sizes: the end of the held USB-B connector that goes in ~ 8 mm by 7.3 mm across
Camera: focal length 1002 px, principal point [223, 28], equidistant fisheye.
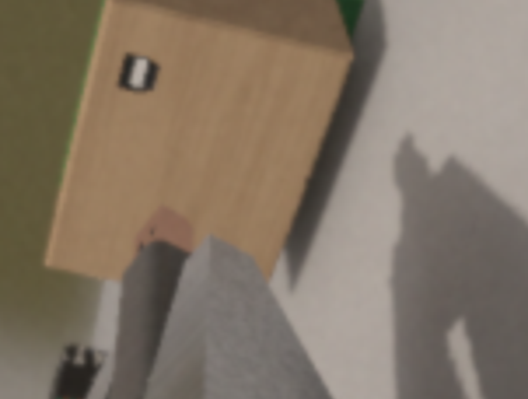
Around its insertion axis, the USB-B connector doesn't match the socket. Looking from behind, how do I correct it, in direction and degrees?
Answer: Counter-clockwise by 19°
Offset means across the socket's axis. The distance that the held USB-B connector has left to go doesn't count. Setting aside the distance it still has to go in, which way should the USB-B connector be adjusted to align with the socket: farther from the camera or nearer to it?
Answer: Nearer
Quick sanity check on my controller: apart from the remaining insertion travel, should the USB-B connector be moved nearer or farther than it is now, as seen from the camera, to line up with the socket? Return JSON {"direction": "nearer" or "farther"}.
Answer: {"direction": "nearer"}
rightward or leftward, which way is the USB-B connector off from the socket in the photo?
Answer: rightward
